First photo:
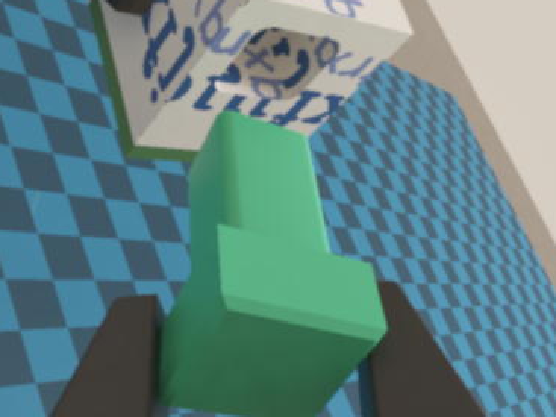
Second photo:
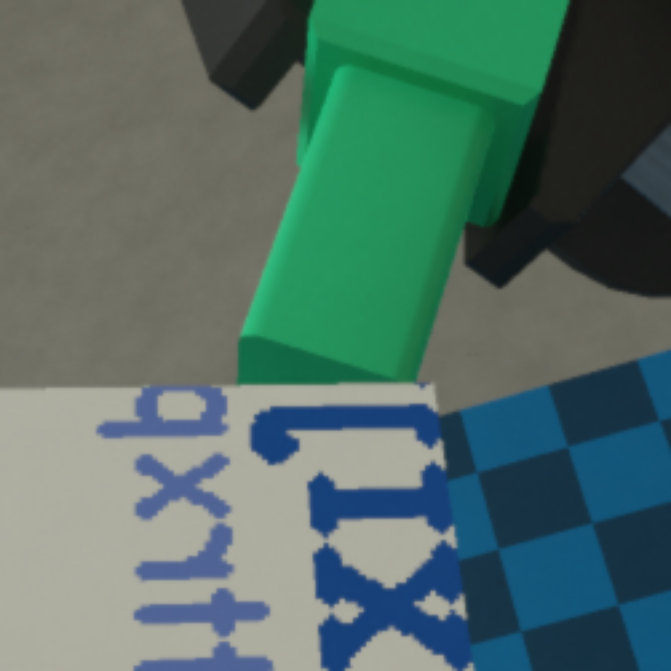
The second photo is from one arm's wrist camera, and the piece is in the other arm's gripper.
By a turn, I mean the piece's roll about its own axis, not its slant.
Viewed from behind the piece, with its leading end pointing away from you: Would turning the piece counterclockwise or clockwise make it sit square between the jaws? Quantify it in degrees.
counterclockwise, 26 degrees
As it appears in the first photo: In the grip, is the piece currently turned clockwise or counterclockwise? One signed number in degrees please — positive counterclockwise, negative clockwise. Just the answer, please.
-26
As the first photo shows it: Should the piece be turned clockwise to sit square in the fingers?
no
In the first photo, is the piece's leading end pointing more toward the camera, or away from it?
away
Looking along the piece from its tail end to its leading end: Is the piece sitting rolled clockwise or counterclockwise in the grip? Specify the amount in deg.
clockwise, 26 degrees
